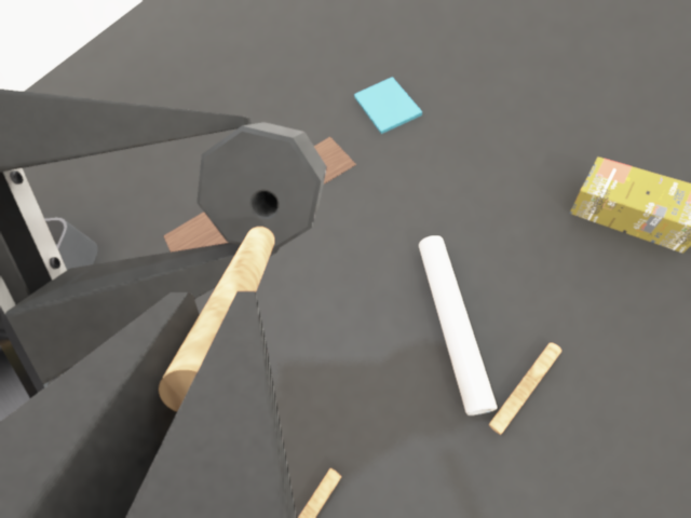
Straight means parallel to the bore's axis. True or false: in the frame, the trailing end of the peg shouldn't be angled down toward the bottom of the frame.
True
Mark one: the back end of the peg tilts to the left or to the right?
right
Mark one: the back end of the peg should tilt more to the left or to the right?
left
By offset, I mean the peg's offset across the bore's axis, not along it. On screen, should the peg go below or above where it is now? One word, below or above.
above
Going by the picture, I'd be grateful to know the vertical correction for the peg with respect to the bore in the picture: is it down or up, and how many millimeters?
Up, 8.2 mm
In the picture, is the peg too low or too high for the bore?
It's too low in the picture.
